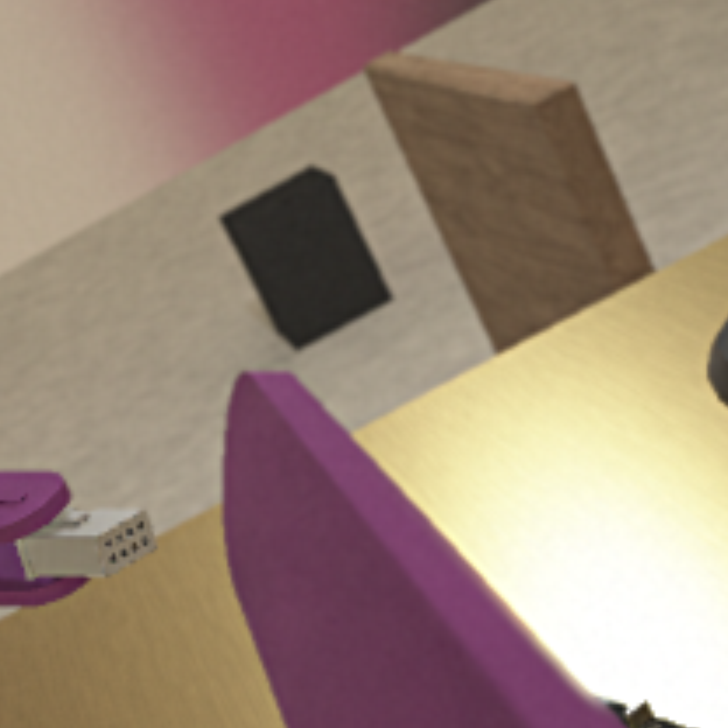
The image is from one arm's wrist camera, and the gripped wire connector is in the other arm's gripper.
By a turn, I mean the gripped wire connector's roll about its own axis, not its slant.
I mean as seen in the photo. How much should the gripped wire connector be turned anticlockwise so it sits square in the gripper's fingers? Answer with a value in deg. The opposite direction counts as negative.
13
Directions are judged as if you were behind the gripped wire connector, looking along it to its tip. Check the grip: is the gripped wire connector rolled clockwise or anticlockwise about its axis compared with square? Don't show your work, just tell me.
Anticlockwise
